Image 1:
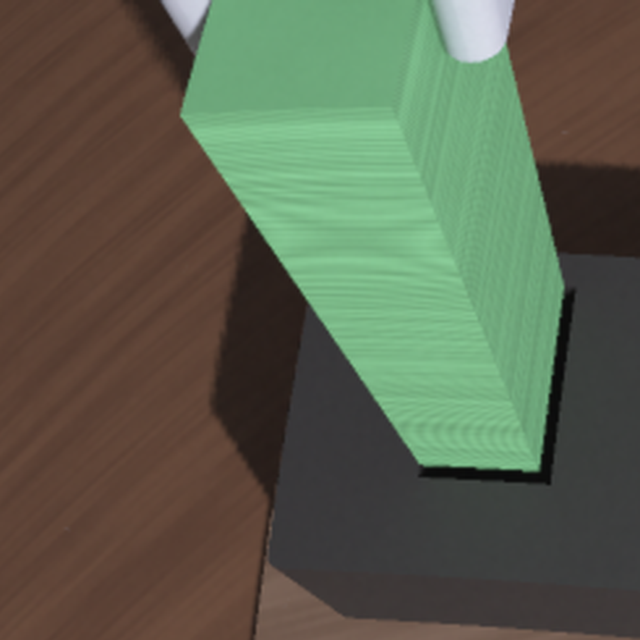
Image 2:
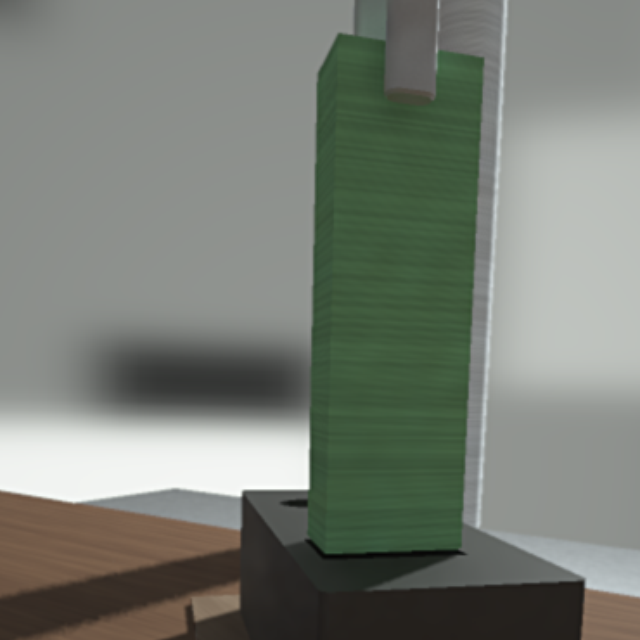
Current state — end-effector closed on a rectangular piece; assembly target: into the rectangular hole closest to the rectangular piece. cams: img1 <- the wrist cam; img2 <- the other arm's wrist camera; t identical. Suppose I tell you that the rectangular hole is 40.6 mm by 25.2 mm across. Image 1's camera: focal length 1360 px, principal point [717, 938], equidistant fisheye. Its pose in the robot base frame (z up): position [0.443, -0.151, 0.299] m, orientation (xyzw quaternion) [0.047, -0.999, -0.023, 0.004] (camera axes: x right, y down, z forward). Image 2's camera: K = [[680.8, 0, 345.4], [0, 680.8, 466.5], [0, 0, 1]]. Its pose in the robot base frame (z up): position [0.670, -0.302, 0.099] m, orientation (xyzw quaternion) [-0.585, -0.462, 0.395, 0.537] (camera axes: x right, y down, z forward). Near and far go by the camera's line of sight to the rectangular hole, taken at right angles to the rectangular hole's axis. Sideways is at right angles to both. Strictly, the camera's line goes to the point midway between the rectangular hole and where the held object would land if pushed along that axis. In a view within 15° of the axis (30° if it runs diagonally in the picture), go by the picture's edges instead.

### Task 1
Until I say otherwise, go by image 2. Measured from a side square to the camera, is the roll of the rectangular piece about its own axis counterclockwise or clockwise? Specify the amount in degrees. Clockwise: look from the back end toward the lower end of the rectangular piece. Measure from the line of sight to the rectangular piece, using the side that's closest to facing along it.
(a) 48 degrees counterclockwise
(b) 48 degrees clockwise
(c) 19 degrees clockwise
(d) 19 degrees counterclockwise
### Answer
d
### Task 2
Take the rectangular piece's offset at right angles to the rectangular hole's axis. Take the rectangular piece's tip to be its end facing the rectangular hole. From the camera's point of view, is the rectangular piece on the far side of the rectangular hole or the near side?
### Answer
The near side
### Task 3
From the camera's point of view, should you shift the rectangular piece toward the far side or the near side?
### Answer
The far side
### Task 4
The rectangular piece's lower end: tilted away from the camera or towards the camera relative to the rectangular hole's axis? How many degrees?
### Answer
0 degrees
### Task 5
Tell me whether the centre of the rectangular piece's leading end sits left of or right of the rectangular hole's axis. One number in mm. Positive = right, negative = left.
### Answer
-0.4
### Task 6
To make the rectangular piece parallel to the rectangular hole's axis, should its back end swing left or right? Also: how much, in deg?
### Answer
0 degrees
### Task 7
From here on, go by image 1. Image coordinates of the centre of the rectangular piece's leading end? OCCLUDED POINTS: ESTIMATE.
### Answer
[492, 373]
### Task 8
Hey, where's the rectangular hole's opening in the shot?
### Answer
[497, 379]
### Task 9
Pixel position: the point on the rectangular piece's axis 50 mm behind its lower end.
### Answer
[444, 259]
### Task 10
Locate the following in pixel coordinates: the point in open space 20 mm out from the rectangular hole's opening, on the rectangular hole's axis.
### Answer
[480, 340]
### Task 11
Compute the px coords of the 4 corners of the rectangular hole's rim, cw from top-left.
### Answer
[447, 282], [576, 287], [550, 484], [418, 477]
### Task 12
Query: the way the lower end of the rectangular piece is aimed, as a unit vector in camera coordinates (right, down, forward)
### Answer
[-0.01, -0.04, 1.00]
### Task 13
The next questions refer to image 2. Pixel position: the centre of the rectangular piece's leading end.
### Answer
[382, 541]
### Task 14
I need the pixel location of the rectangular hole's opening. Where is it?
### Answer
[383, 546]
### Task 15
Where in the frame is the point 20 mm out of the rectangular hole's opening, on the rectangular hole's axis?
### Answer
[386, 476]
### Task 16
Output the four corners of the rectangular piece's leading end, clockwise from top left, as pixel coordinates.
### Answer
[307, 535], [429, 531], [461, 548], [325, 553]
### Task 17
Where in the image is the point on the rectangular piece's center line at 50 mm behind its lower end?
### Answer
[388, 361]
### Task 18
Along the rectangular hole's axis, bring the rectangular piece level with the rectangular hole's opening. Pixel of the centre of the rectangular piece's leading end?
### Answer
[381, 547]
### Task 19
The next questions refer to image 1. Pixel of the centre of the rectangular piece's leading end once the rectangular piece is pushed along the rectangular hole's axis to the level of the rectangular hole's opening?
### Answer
[493, 376]
